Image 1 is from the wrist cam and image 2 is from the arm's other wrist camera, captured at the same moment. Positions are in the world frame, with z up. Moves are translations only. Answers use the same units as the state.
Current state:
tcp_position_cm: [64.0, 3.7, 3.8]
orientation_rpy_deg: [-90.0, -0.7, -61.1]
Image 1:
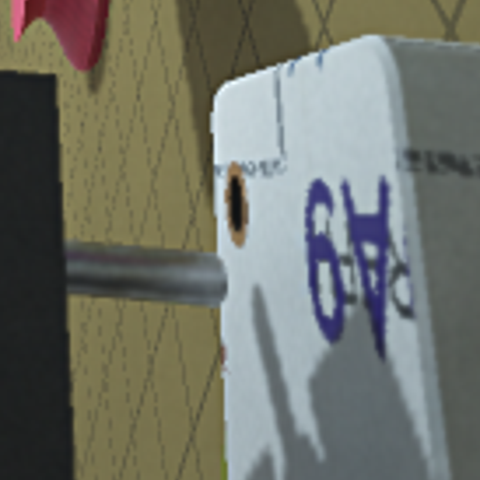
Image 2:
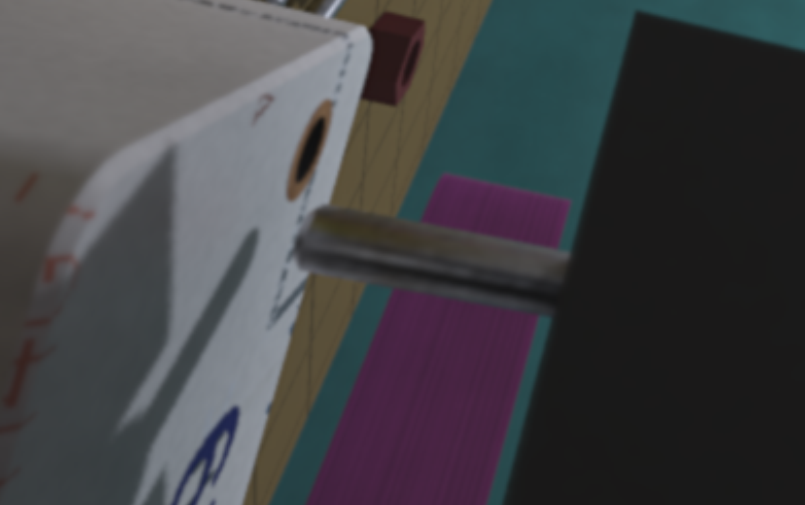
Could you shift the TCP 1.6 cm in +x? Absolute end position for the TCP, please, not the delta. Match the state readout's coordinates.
[65.6, 3.7, 3.8]
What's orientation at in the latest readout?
[-90.0, -0.7, -61.1]
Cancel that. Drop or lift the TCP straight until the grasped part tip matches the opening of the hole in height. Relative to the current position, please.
[0.0, 0.0, -0.2]
